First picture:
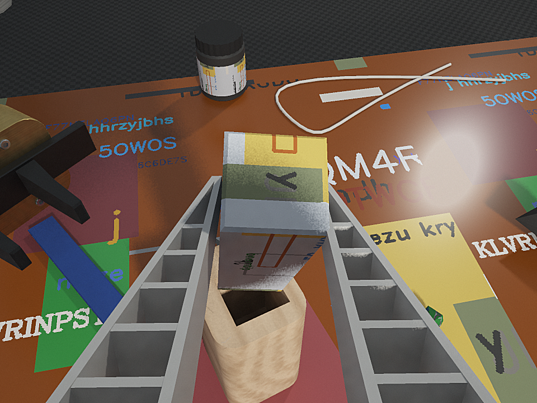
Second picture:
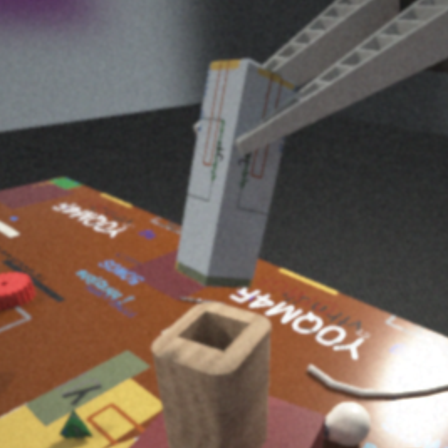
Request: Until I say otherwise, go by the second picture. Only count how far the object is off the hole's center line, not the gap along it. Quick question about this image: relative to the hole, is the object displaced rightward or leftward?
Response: It's displaced rightward.
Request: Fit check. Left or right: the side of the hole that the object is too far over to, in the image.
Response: Right
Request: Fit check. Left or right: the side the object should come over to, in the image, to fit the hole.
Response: Left
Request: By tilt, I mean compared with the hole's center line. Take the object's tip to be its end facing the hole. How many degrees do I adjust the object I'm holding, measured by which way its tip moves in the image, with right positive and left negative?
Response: 14°
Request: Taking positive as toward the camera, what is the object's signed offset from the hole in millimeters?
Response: -1 mm
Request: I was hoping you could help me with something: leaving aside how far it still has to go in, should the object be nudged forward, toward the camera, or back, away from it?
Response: forward
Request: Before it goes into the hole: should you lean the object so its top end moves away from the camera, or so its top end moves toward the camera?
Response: toward
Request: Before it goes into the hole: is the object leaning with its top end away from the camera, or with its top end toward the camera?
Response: away
